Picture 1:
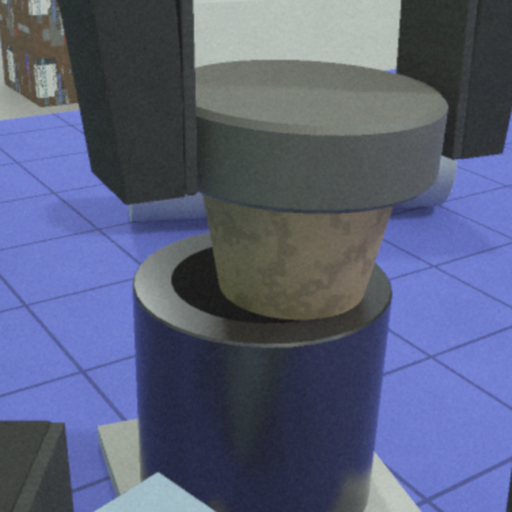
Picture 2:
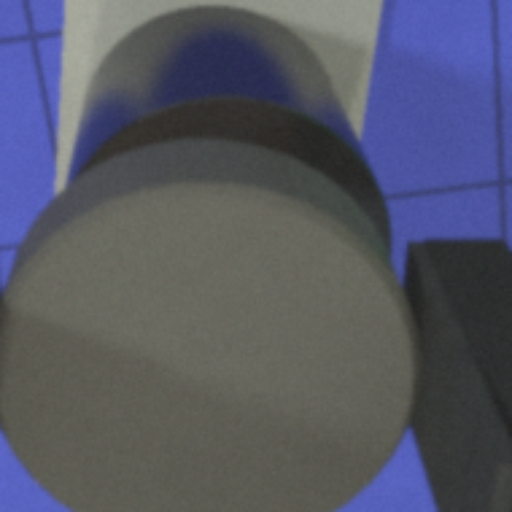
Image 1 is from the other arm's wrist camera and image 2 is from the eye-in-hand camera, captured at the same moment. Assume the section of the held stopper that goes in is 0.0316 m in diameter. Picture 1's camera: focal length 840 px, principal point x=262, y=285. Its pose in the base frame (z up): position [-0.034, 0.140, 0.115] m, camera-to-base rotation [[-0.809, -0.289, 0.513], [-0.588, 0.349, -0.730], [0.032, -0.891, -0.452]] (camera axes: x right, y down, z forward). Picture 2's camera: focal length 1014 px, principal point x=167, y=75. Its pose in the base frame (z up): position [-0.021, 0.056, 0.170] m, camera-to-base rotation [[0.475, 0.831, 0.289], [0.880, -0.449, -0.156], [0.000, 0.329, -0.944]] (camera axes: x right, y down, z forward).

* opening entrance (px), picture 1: x=262, y=278
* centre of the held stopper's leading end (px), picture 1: x=291, y=284
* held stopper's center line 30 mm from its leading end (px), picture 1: x=303, y=114
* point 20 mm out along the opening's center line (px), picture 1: x=266, y=170
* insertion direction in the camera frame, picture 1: [-0.03, 0.89, 0.45]
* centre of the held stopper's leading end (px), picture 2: x=198, y=226
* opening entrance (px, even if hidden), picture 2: x=223, y=255
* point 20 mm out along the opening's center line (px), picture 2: x=232, y=341
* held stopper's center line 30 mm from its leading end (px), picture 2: x=202, y=360
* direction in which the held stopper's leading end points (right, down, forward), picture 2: [0.01, -0.33, 0.94]
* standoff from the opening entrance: 0 mm
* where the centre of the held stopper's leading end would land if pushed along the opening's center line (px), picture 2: x=198, y=225
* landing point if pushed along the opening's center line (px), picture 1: x=291, y=286
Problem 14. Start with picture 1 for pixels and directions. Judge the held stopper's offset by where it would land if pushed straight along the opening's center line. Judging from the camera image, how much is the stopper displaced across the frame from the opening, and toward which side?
5 mm toward the right
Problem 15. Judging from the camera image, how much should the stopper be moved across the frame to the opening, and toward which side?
5 mm toward the left
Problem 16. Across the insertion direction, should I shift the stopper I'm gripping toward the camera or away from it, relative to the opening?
I should shift it away from the camera.
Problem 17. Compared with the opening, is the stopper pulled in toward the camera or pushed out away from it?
Pulled in
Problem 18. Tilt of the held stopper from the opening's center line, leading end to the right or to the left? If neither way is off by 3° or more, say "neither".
neither
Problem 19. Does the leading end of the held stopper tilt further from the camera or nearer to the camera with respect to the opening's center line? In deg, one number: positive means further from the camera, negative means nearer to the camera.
0
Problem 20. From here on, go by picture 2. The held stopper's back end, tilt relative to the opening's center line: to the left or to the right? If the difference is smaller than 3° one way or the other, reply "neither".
neither
